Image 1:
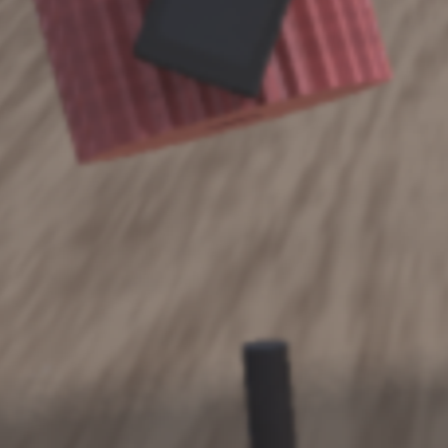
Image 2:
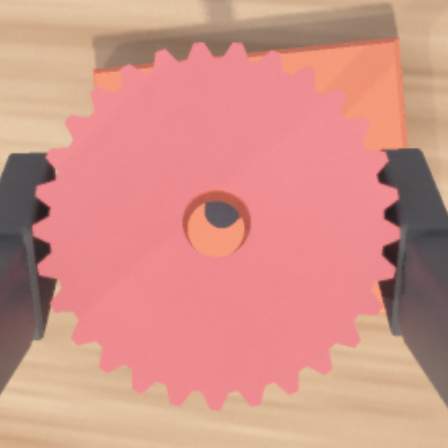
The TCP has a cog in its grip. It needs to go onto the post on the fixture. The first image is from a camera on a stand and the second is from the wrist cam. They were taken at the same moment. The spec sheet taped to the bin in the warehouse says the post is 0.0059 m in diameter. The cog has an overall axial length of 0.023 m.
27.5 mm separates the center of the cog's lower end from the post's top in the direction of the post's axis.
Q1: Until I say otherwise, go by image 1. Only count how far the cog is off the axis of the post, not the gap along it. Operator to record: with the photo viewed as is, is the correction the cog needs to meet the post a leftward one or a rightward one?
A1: Rightward
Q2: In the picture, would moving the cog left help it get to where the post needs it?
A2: No
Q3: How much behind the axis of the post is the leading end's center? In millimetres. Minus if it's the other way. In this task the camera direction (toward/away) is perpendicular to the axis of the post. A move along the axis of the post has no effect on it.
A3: 4.7
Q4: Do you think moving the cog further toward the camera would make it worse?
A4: No
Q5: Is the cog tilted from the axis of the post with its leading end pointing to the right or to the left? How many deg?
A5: Right, 11 degrees
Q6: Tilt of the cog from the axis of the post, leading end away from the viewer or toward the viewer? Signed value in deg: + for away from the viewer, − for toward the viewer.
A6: -12
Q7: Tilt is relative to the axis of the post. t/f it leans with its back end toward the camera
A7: false
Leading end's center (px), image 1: [234, 121]
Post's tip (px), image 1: [264, 344]
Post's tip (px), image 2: [221, 210]
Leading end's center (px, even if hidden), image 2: [215, 229]
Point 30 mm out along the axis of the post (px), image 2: [177, 242]
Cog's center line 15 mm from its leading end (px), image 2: [216, 224]
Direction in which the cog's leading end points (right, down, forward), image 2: [0.00, 0.11, 0.99]
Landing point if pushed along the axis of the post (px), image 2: [249, 202]
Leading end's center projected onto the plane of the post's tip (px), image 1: [252, 337]
